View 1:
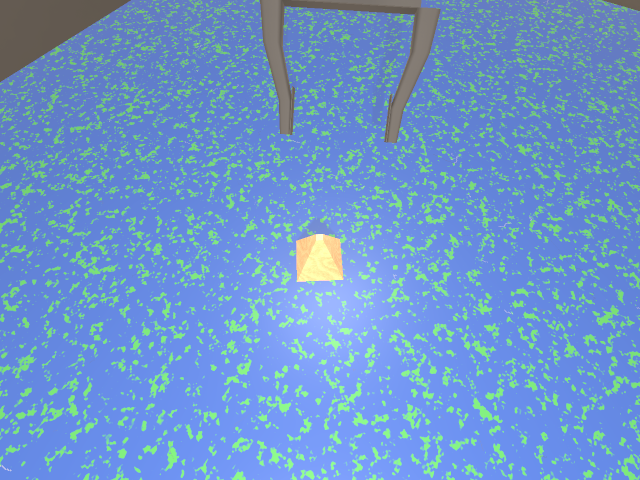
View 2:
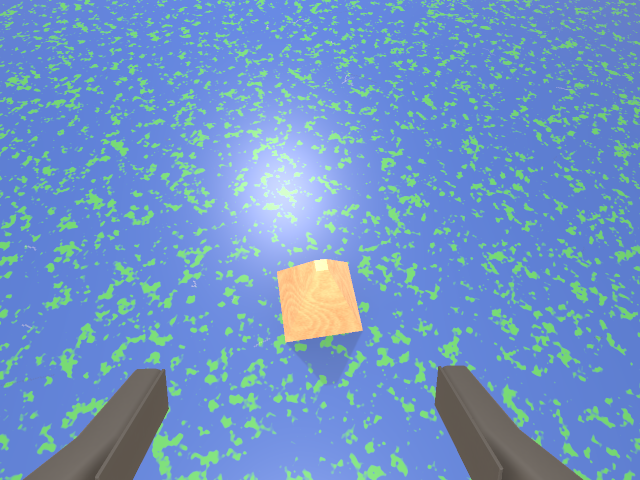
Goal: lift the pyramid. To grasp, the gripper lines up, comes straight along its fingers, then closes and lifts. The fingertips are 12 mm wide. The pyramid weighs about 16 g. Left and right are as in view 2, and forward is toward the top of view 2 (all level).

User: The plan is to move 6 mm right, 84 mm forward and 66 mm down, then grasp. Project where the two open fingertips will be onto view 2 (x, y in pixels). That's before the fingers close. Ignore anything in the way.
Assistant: (249, 242) and (386, 242)

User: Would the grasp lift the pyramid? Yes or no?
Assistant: No
